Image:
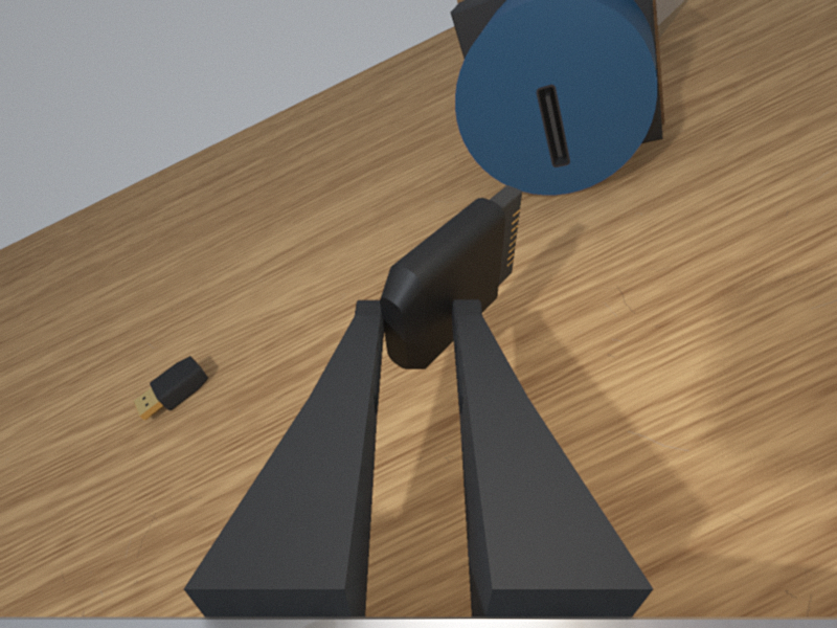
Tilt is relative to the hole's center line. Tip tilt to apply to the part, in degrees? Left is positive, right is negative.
+22.5°
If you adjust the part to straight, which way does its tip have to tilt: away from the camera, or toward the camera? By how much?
Away from the camera, 5.3 degrees
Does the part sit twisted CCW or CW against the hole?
It sits twisted 20.7° CW.
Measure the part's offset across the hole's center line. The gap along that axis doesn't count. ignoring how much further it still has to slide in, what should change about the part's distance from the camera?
make it closer
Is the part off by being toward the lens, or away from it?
Away from the lens, 2 mm.
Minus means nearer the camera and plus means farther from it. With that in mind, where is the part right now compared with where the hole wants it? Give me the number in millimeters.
+2 mm
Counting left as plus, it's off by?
5 mm
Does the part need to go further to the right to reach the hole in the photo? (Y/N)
Y
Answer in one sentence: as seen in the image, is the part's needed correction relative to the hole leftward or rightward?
Its needed correction is rightward.
